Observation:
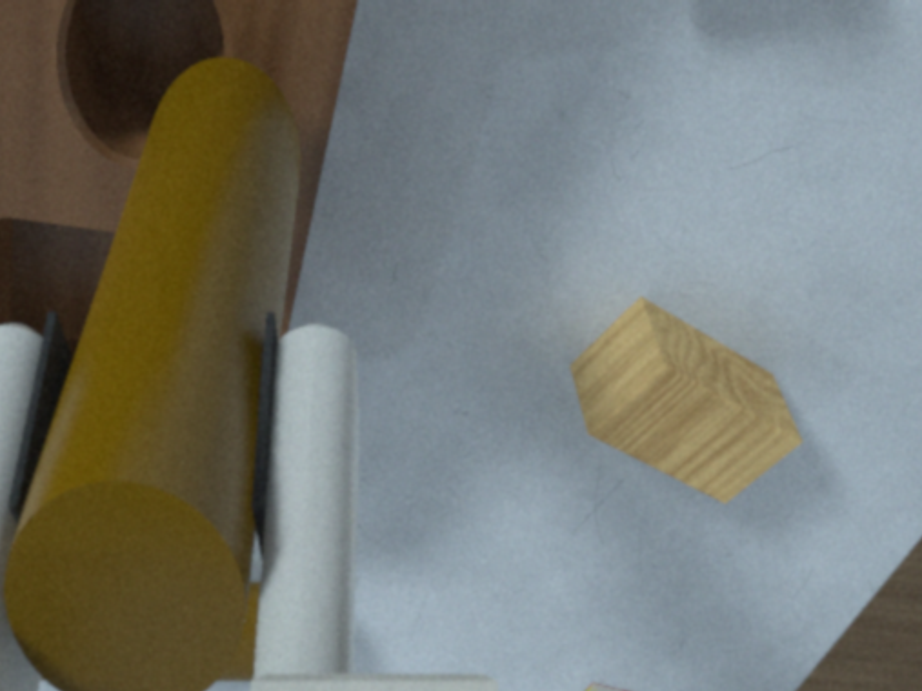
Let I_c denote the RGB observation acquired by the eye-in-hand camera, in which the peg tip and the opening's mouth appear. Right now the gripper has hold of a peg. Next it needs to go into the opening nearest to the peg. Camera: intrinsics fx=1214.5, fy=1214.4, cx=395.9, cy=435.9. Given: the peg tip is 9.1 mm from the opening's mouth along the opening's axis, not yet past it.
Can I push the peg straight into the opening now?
Not yet. Tilt the peg's rear end 5 degrees to the right and 3 degrees away from the viewer, pivoting on its leading end. Roll it 3 degrees clockwise, as seen from its rear end. Move the peg 11 mm to the left and 7 mm toward the viewer. Then push it straight in.
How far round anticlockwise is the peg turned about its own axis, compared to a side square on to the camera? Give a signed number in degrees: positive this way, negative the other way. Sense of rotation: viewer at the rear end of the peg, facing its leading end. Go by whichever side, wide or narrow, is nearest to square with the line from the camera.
7
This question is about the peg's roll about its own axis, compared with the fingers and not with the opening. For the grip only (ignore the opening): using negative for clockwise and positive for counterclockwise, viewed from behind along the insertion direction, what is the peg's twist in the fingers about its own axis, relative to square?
-10°
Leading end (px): (224, 164)
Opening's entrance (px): (144, 64)
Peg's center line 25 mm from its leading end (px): (200, 273)
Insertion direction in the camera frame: [-0.07, -0.70, 0.71]
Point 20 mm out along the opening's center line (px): (131, 148)
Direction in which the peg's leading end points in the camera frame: [0.00, -0.65, 0.76]
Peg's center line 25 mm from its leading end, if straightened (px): (217, 284)
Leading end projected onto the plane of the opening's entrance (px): (226, 127)
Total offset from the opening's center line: 13 mm
